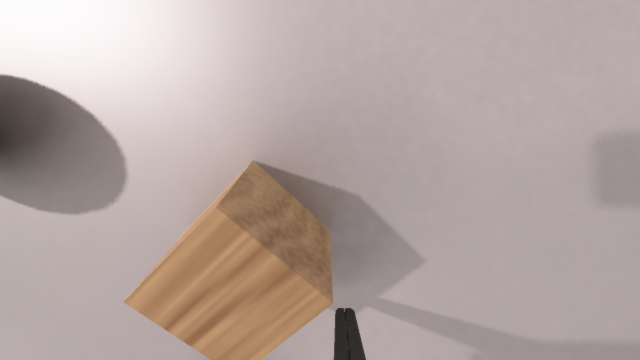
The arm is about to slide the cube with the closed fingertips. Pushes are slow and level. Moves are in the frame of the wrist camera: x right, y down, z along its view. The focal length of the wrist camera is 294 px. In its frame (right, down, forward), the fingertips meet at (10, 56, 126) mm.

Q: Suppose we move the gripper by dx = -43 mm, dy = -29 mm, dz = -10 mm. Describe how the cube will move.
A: It slides, and turns clockwise by about 30° (seen from above).
